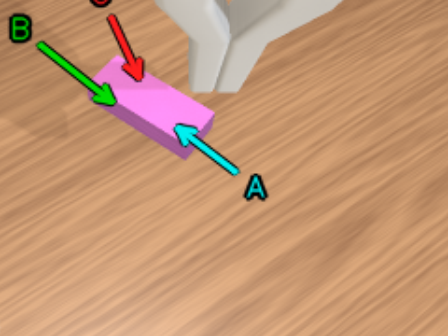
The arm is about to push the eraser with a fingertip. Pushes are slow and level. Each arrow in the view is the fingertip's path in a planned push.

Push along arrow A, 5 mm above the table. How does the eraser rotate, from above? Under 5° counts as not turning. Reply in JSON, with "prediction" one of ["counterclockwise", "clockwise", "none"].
{"prediction": "none"}
